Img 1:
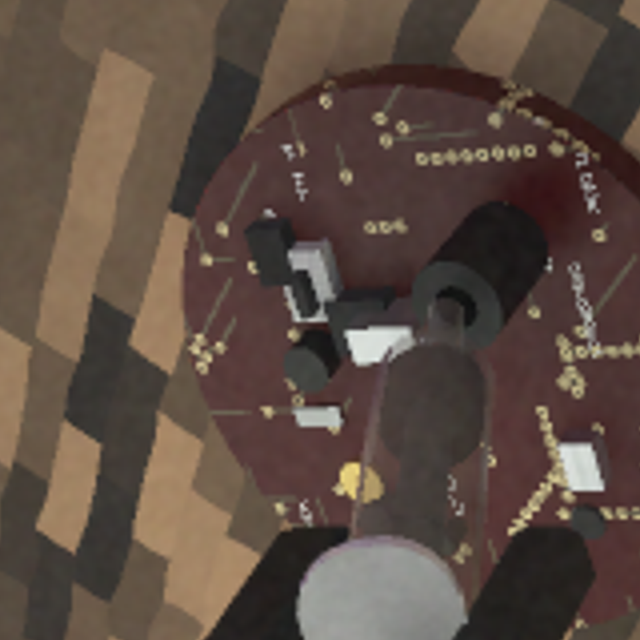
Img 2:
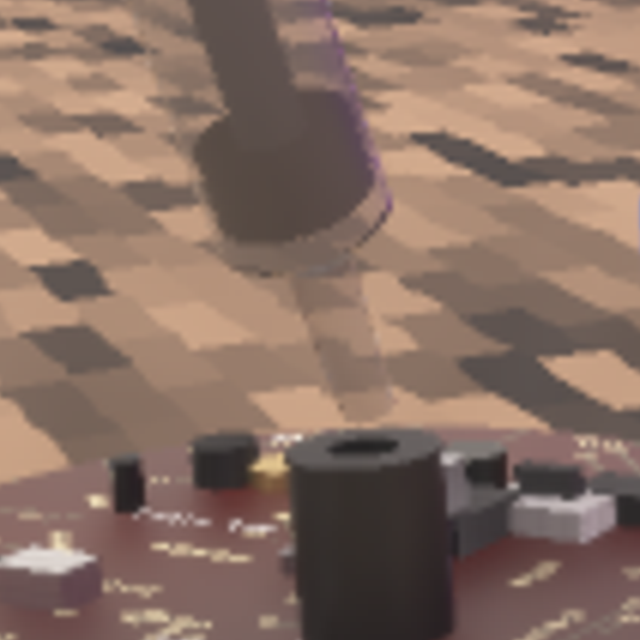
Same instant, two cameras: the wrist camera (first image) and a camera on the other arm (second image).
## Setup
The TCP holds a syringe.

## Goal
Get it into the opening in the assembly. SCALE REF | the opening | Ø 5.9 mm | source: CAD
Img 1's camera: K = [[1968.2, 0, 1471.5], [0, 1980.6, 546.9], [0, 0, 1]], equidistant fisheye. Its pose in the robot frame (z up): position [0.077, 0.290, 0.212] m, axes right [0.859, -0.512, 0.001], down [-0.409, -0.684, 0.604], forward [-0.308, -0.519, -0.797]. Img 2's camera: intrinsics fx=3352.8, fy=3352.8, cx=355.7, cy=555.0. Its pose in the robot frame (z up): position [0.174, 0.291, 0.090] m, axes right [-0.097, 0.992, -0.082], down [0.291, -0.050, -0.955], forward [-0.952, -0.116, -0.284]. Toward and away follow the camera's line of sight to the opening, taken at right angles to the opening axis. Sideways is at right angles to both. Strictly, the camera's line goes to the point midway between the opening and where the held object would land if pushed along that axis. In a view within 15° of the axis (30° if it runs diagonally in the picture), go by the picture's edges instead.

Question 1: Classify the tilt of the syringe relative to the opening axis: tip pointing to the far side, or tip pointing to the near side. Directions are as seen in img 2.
far side
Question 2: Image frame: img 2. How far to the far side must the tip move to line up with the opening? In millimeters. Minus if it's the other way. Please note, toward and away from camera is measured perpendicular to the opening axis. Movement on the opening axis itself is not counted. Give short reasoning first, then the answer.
Img 2: tip at [368, 407], opening at [363, 447]
Img 1: tip at [445, 313], opening at [456, 307]
Let g be the gap along the axis, d the offset away from img 2's camera, and s the offset to the right in img 2
s ≈ 0.7 mm
In img 2 it looks 3.1 mm out along the axis: 0.97 g + 0.25 d = 3.1
In img 1 it looks 1.4 mm out along the axis: 0.65 g + 0.76 d - 0.05 s = 1.4
Solving: g = 3.5 mm, d = -1.1 mm
So: 1.1
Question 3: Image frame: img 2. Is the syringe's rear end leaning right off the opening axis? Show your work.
Tip at [368, 407]
30 mm back along its center line: [255, 83]
If it were straight, that would be at [337, 30]
The difference has a component of 84.5 px left
At about 13.2 px/mm, that's 84.5 / 13.2 = 6.4 mm
Its rear end leans asin(6.4 / 30) = 12° that way, so its tip points right
So: no
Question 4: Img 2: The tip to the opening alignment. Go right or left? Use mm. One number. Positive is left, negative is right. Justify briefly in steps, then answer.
Tip at [368, 407], opening at [363, 447]
Gap along the axis ≈ 3.5 mm
Pushed straight in, it lands at [372, 450]
Its miss has a component of 8.4 px right
Scale that way ≈ 12.51 px/mm
Offset = 8.4 / 12.51 = 0.7 mm
So: 0.7
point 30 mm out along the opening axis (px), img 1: [350, 448]
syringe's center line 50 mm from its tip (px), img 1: [416, 542]
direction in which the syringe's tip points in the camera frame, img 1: [-0.37, -0.55, 0.75]
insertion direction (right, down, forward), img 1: [0.00, -0.60, 0.80]
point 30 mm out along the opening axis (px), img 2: [331, 74]
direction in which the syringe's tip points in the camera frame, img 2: [0.28, 0.78, 0.56]
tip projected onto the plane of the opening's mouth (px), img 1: [456, 298]
